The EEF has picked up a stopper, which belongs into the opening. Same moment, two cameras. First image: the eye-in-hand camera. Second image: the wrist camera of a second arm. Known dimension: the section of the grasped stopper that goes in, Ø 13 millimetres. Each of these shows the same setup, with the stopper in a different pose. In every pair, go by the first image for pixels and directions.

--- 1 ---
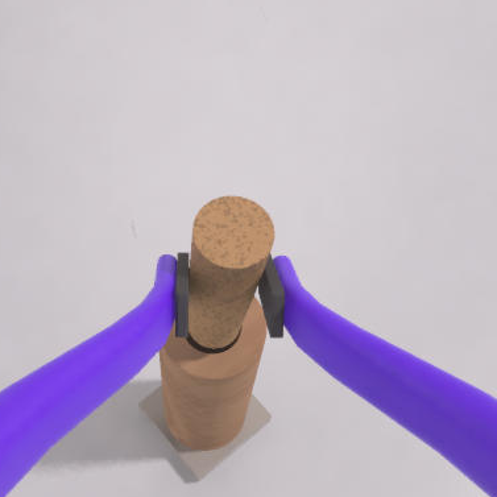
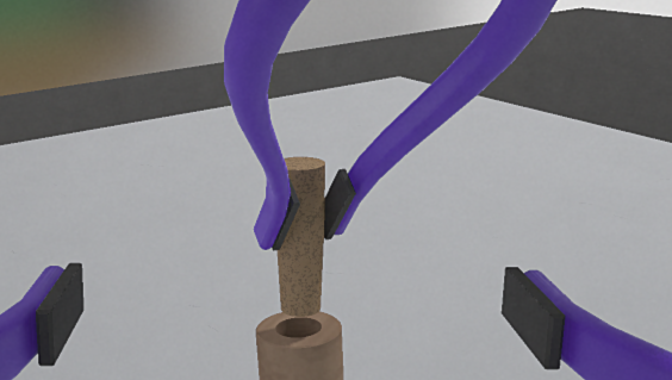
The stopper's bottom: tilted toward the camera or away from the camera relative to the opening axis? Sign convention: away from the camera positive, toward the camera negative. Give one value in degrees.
0

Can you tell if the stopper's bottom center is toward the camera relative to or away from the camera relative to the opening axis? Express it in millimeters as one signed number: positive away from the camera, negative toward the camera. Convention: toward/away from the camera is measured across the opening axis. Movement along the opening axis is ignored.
-2.2
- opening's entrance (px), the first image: (212, 325)

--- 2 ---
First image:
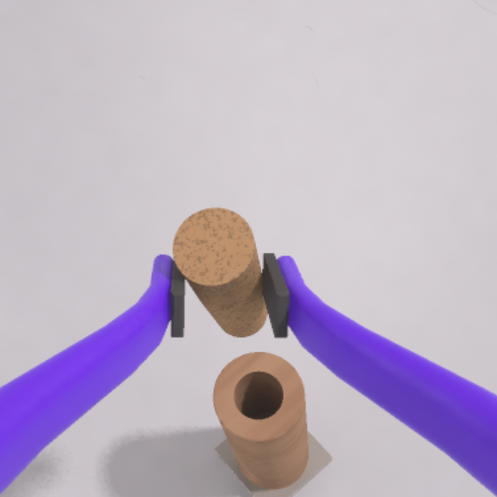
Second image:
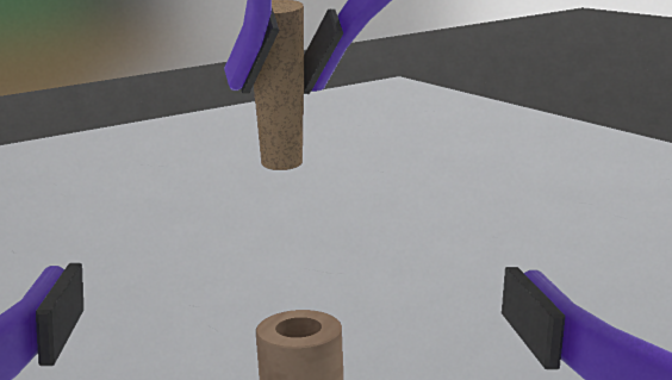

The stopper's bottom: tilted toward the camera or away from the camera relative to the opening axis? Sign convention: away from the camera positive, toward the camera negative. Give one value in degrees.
7

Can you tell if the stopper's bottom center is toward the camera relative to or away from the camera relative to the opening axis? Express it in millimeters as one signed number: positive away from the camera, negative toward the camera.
4.3
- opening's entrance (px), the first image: (258, 395)

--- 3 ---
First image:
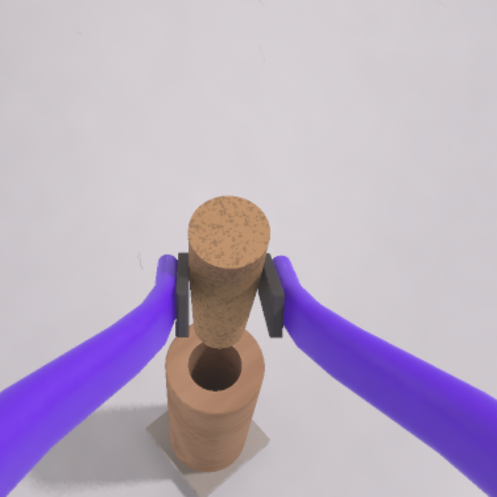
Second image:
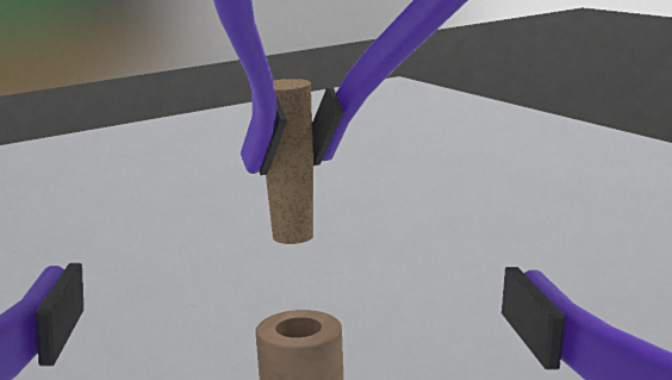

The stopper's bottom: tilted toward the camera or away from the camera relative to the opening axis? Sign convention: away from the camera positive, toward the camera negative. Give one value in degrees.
0

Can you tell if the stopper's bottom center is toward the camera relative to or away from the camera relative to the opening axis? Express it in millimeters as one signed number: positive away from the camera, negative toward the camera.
0.0
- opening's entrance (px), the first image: (215, 365)

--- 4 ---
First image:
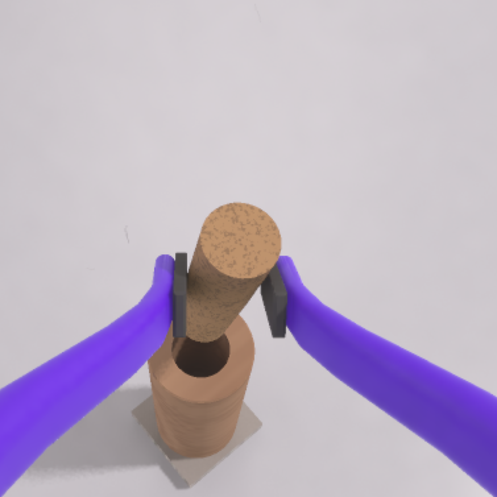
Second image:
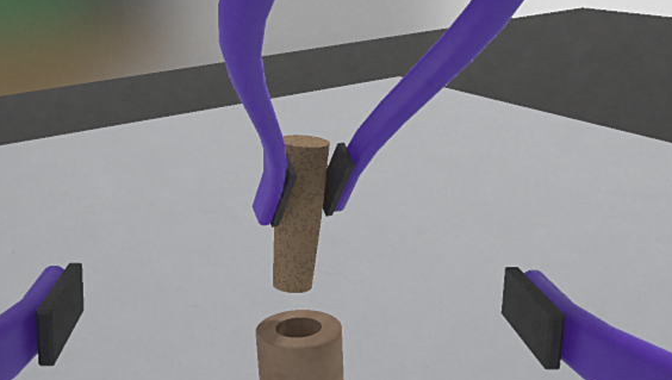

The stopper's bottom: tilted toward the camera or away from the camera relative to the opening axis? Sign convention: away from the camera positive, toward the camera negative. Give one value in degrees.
1

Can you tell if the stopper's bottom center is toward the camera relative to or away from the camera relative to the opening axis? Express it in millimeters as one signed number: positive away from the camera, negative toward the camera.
3.6
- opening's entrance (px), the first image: (200, 349)

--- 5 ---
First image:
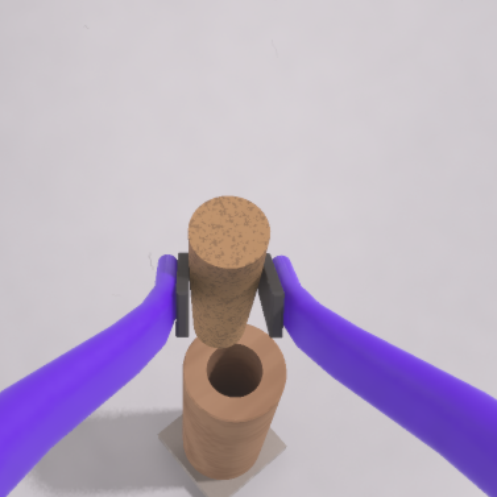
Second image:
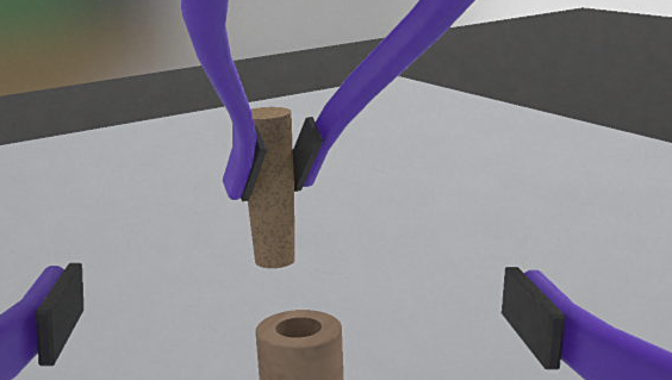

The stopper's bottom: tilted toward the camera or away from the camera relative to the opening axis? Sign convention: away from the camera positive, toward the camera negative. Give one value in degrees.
0

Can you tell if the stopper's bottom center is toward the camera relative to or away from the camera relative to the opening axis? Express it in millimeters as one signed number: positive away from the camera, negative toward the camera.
3.1
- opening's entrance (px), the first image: (234, 370)

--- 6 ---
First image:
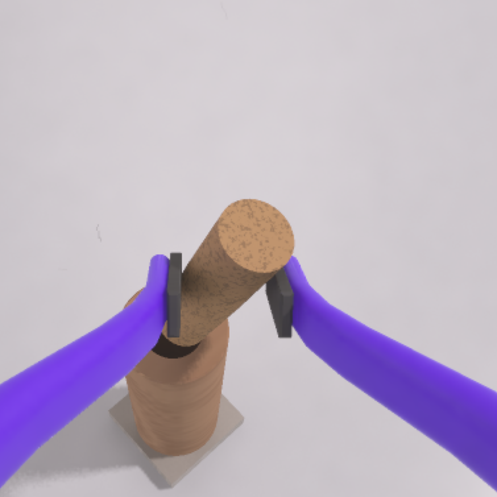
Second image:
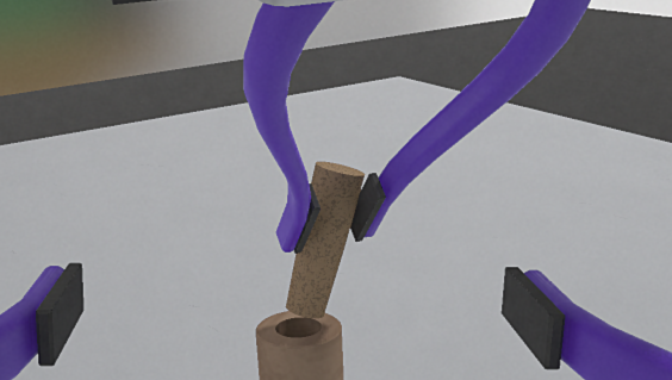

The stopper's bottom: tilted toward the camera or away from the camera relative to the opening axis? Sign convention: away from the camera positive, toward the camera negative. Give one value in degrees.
1

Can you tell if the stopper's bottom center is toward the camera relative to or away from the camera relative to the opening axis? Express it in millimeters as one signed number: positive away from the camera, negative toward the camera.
0.1
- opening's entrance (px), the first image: (173, 329)
